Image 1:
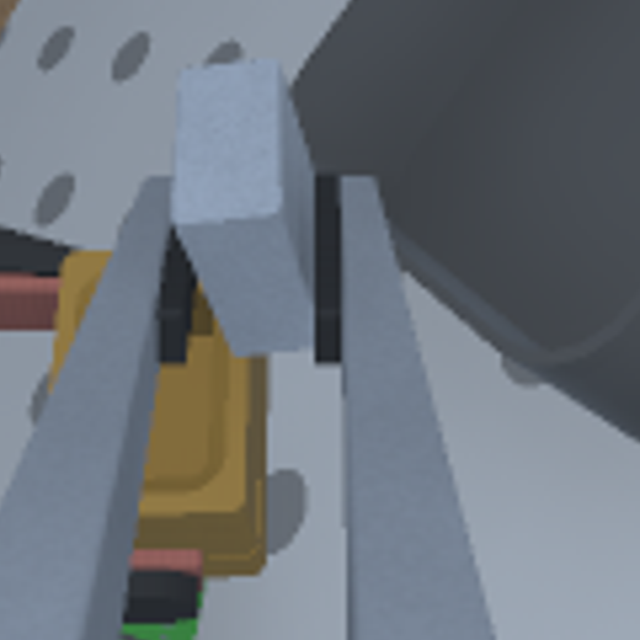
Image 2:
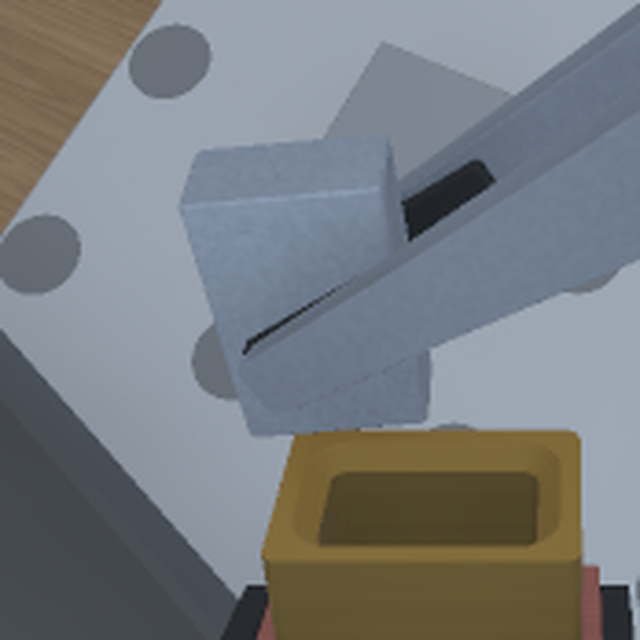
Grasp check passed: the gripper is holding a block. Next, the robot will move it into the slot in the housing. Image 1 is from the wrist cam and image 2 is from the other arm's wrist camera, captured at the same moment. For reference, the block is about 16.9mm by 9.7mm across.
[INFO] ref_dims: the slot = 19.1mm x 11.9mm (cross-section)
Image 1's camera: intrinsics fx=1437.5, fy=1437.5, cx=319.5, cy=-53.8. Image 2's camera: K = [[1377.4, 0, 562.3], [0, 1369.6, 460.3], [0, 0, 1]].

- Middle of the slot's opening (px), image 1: (148, 374)
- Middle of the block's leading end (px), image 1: (279, 276)
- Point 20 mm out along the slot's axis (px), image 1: (114, 289)
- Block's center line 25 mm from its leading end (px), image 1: (227, 137)
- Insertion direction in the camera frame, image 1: [0.06, 0.61, 0.79]
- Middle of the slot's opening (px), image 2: (429, 491)
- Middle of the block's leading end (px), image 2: (343, 400)
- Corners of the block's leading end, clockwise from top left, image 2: (262, 376), (432, 361), (428, 424), (248, 440)
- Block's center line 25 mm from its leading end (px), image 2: (286, 169)
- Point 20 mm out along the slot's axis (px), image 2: (415, 291)
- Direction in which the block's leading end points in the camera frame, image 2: [0.09, 0.75, 0.66]
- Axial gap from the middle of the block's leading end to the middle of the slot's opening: 1.3 mm
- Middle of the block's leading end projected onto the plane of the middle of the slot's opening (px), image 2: (344, 411)
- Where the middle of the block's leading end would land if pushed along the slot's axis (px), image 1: (280, 282)
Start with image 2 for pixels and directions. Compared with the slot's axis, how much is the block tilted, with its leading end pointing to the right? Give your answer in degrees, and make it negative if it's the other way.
+6
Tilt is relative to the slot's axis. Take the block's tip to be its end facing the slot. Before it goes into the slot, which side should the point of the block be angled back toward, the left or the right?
It should be angled back toward the left.
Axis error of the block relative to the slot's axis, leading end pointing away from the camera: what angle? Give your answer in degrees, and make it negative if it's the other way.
+6
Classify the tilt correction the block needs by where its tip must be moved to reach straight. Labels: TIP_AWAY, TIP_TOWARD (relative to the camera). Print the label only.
TIP_TOWARD
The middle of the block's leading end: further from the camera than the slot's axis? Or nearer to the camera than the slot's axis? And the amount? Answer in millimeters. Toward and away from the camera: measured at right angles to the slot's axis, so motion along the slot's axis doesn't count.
Further, 14.3 mm
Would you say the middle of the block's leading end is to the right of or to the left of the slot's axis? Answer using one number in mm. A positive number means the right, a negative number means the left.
-7.1
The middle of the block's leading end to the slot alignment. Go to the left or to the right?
Right
